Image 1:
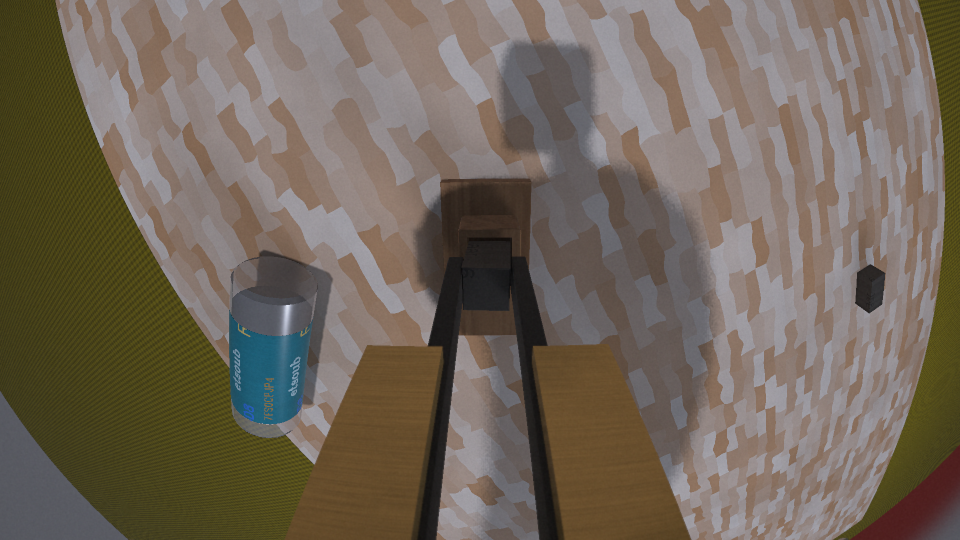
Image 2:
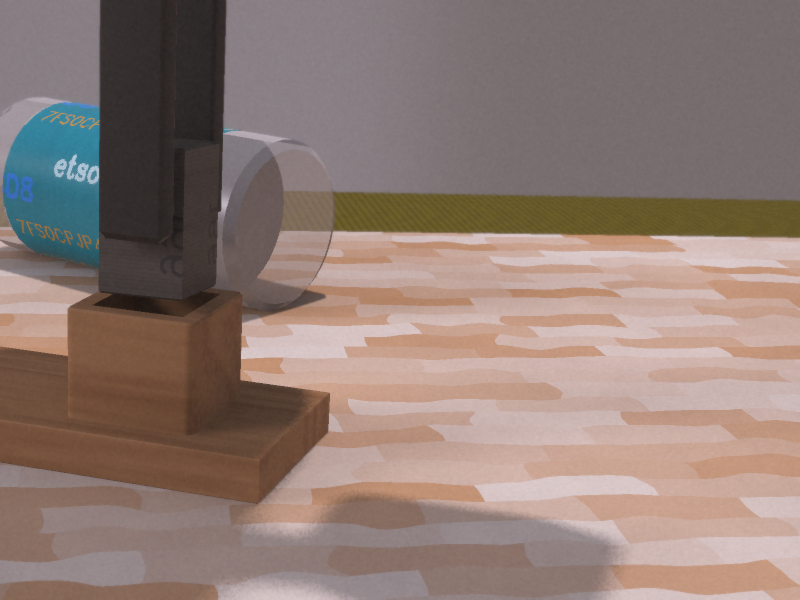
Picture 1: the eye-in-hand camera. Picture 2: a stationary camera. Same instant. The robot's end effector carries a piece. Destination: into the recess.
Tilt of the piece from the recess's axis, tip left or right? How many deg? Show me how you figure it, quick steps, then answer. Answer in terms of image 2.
Tip at (158, 289)
10 mm back along its center line: (159, 230)
If it were straight, that would be at (159, 231)
The difference has a component of 0.3 px right
At about 6.11 px/mm, that's 0.3 / 6.11 = 0.0 mm
Its tail end leans asin(0.0 / 10) = 0° that way
Final answer: 0 deg
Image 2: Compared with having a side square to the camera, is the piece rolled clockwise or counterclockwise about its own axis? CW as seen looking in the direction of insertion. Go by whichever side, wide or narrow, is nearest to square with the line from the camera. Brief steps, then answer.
Across its tip, its midline runs from (118, 285) to (199, 293)
Square to the camera, that would run from (113, 288) to (202, 290)
So it's rolled about 24° clockwise
Final answer: Clockwise
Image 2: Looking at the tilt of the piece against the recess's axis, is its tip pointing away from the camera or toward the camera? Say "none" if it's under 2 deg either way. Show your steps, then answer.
If it were straight, the piece would be seen about 75° from end-on
It's seen about 79° from end-on
Its tail end leans 79 - 75 = 4° away from the camera, so its tip points toward the camera
Final answer: Toward
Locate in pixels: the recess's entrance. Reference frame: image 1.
(489, 258)
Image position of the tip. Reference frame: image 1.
(489, 259)
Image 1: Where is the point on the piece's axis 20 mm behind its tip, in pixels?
(486, 283)
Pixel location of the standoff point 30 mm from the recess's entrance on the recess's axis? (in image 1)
(490, 294)
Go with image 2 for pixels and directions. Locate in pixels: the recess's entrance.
(157, 299)
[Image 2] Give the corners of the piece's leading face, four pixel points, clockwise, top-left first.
(98, 292), (136, 278), (216, 286), (181, 301)
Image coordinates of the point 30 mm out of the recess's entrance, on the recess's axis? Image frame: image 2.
(159, 121)
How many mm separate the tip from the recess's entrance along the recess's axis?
1.8 mm
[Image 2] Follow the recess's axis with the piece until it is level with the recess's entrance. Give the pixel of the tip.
(158, 299)
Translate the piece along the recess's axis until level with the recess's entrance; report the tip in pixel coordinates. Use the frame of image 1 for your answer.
(489, 258)
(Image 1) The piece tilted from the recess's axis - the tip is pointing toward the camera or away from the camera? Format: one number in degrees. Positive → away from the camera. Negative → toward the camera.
-1
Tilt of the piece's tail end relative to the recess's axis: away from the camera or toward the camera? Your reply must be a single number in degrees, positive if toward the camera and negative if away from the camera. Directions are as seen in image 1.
-1
